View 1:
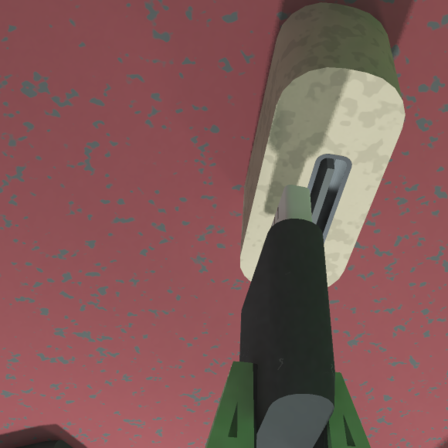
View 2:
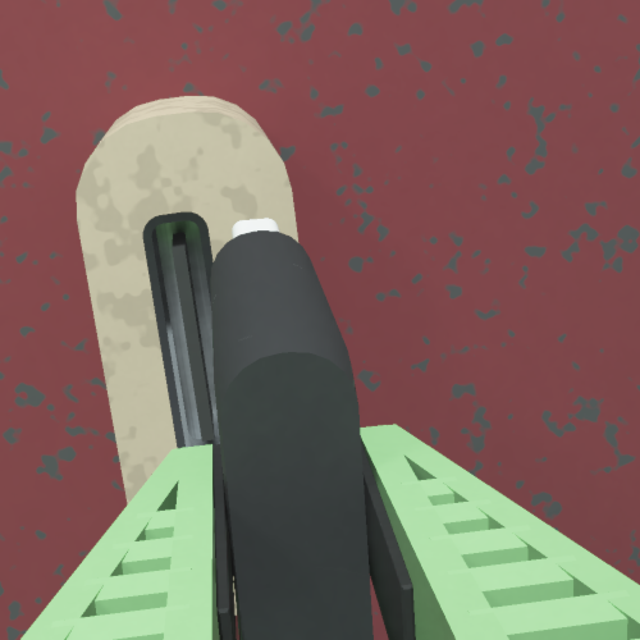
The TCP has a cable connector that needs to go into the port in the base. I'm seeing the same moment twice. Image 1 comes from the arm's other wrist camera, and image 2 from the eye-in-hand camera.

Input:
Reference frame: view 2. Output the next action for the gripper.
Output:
Twist the cable connector 3 deg counterclockwise, as seen from its back end. Move the cable connector 0.87 cm left and 0.13 cm away from the camera. Then guide it straight in.

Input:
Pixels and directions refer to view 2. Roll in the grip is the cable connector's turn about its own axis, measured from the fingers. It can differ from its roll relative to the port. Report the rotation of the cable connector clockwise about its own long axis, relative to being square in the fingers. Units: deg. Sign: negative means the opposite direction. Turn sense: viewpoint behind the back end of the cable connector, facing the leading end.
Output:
0
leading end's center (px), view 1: (279, 239)
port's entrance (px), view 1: (317, 213)
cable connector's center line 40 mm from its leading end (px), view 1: (282, 402)
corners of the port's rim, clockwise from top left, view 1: (322, 156), (348, 161), (313, 261), (289, 258)
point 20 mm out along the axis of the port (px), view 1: (321, 279)
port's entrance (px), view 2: (193, 348)
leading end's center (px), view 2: (265, 351)
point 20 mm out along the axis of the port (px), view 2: (194, 403)
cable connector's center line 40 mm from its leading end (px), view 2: (292, 503)
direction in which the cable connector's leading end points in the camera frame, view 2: [-0.13, -0.24, 0.96]
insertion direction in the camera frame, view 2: [-0.14, -0.22, 0.96]
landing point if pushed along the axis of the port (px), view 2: (260, 330)
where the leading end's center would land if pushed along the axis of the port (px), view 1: (279, 210)
